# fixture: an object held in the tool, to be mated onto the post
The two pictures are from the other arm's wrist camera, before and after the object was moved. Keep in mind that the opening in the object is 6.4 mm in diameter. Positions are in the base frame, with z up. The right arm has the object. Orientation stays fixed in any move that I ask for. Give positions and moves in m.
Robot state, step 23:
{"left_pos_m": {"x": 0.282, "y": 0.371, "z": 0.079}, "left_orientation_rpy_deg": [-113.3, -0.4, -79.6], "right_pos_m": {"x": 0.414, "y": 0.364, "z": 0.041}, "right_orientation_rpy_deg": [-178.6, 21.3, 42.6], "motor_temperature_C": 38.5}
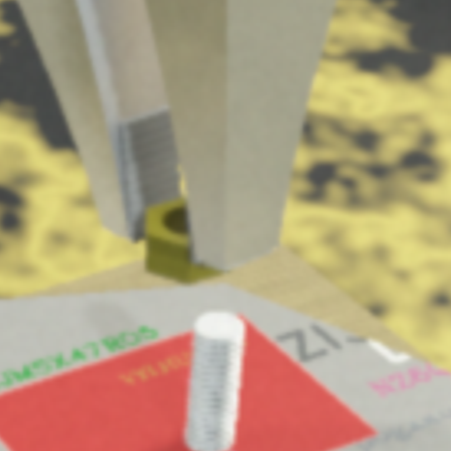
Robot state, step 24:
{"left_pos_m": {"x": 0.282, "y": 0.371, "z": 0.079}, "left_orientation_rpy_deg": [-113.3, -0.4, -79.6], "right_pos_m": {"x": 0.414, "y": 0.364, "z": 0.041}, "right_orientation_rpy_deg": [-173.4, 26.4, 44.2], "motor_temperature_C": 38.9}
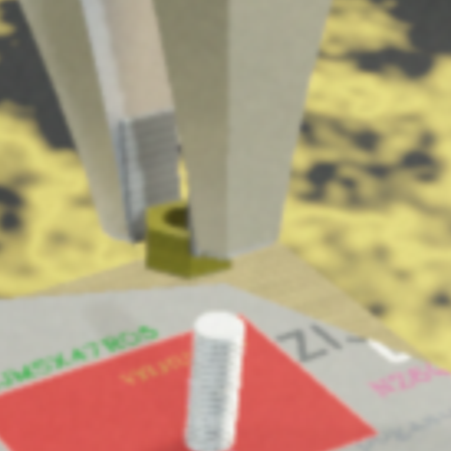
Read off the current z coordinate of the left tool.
0.079

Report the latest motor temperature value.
38.9 C
